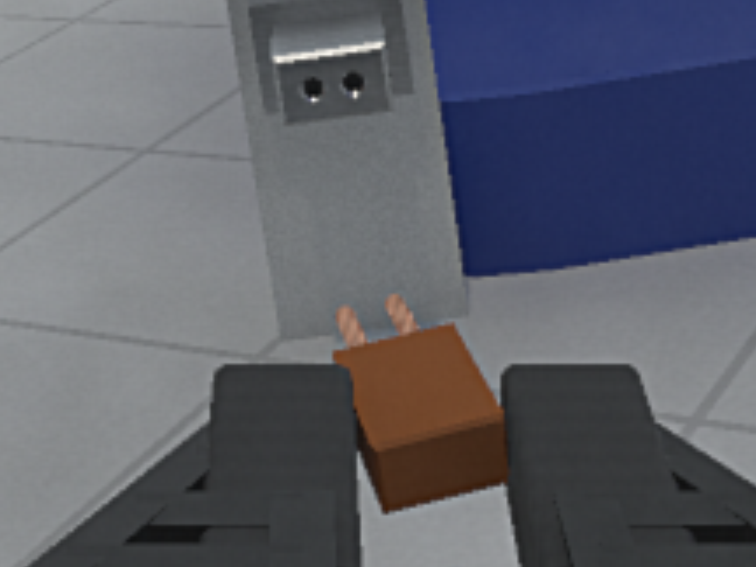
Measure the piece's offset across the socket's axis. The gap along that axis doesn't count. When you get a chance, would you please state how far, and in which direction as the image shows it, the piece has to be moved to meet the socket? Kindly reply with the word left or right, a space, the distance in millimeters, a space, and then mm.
left 2 mm

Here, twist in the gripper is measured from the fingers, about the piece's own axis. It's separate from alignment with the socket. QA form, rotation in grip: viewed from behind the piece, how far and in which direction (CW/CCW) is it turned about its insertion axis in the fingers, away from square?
9.8° CCW

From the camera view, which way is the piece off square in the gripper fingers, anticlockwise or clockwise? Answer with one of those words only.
anticlockwise

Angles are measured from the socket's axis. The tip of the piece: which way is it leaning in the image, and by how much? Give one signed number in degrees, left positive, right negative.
9.6°

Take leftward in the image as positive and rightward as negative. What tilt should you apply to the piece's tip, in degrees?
-9.6°

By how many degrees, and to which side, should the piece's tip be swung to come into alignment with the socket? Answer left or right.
9.6 degrees, right

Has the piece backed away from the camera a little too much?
Yes
